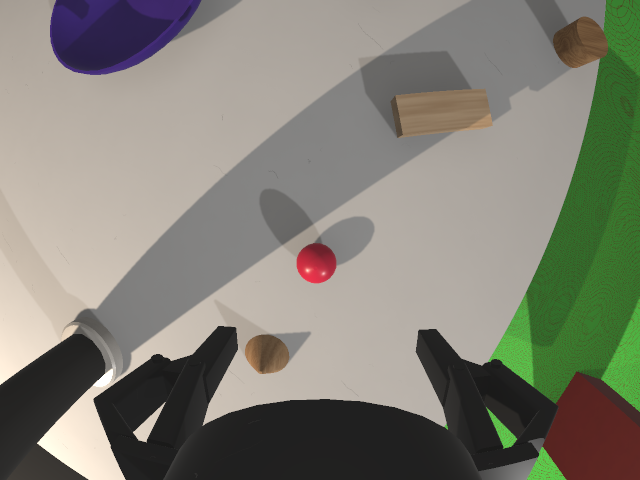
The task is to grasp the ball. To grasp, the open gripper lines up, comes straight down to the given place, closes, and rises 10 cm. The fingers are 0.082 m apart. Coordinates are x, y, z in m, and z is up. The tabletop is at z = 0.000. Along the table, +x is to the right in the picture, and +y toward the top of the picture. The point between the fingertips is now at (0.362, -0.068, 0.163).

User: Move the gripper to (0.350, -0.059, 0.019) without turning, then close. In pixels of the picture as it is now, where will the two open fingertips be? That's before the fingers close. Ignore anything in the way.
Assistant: (266, 252) and (361, 253)

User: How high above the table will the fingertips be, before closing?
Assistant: 0.019 m

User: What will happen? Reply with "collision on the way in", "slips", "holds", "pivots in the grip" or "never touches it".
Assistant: holds

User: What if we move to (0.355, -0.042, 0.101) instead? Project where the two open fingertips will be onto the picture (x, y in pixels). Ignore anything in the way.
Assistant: (248, 254) and (383, 256)

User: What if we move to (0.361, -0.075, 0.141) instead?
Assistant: (246, 331) and (403, 334)
